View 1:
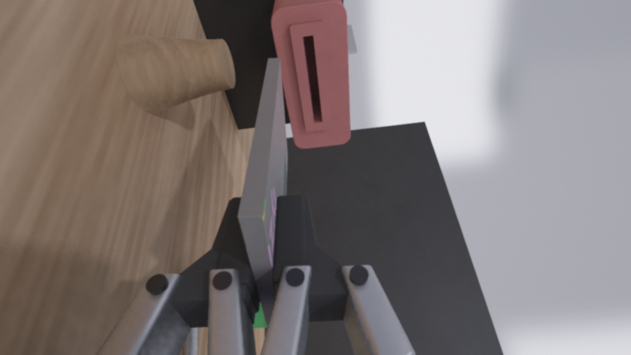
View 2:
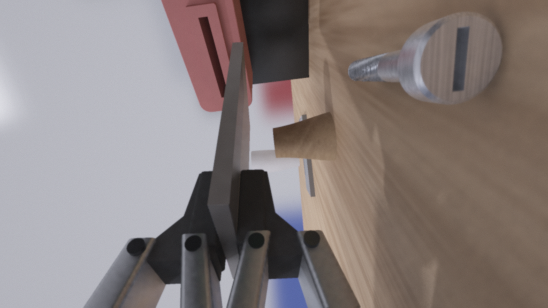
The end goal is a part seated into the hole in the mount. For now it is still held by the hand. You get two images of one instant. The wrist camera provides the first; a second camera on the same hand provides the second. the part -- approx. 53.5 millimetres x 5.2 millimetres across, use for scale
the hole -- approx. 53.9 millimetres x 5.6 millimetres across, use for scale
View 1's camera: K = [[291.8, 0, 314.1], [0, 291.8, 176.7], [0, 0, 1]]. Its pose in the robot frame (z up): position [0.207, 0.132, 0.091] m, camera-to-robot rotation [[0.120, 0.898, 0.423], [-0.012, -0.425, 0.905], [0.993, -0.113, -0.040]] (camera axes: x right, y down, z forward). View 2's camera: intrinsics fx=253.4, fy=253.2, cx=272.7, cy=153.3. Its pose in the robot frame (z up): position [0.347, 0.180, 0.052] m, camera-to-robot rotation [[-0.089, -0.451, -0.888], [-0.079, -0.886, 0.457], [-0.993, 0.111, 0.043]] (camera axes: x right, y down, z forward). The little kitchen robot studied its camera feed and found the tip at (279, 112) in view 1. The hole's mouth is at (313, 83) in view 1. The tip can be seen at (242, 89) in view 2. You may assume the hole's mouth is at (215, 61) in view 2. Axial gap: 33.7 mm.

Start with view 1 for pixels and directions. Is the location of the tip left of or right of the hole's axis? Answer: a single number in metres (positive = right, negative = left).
-0.0189
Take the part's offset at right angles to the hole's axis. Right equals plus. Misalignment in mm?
-18.9 mm
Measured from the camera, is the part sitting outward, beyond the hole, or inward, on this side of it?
Inward
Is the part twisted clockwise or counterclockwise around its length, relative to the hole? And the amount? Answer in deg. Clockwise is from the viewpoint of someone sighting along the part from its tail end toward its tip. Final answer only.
clockwise, 6.3°
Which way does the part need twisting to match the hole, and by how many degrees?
Counterclockwise, 6.3°
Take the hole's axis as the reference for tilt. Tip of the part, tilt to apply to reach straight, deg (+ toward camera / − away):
2.0°
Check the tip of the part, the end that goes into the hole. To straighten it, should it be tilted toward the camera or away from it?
Toward the camera
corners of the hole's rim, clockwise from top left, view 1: (302, 36), (313, 35), (322, 122), (314, 123)
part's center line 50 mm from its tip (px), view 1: (273, 178)
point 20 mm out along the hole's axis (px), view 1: (315, 100)
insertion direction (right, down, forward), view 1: [-0.05, -0.69, 0.73]
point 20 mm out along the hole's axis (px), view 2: (211, 76)
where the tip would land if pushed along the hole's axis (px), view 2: (244, 63)
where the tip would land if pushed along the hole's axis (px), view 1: (281, 82)
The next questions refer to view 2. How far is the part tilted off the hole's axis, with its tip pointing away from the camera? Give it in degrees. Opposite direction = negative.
-2.0
